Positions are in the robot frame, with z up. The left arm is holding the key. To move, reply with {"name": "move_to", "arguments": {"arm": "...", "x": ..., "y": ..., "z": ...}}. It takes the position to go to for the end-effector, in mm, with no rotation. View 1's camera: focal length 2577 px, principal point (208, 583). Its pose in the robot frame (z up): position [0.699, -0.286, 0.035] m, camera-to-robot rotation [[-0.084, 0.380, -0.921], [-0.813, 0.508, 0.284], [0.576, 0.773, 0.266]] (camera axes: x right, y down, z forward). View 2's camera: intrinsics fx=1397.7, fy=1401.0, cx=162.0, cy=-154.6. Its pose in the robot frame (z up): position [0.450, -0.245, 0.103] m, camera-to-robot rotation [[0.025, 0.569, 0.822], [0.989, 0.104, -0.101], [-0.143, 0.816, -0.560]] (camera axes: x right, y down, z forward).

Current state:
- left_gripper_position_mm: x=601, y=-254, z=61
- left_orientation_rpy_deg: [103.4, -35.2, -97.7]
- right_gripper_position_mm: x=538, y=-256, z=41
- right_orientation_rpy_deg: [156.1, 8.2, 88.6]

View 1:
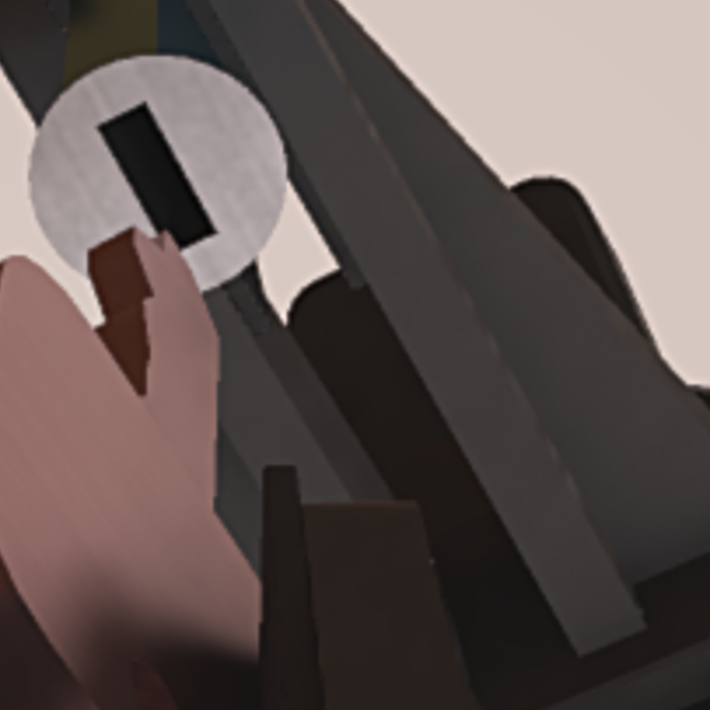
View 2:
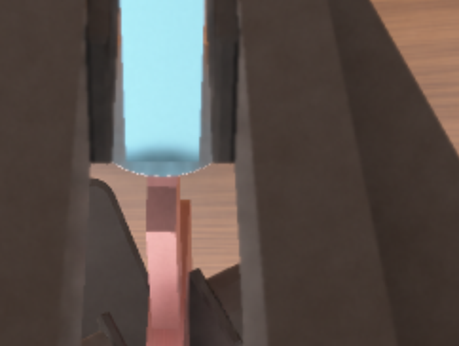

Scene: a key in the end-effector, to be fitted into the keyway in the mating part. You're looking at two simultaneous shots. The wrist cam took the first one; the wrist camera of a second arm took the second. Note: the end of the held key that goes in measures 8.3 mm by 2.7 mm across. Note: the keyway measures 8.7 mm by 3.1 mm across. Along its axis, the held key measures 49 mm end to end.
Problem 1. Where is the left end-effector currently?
x=601, y=-254, z=61

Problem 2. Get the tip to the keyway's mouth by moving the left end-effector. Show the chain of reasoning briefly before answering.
Now at x=601, y=-254, z=61
Move by x=-11, y=0, z=-2
x: 601 - 11 = 590
y: -254 + 0 = -254
z: 61 - 2 = 59
Final answer: {"name": "move_to", "arguments": {"arm": "left", "x": 590, "y": -254, "z": 59}}

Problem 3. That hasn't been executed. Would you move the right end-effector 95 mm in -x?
{"name": "move_to", "arguments": {"arm": "right", "x": 443, "y": -256, "z": 41}}
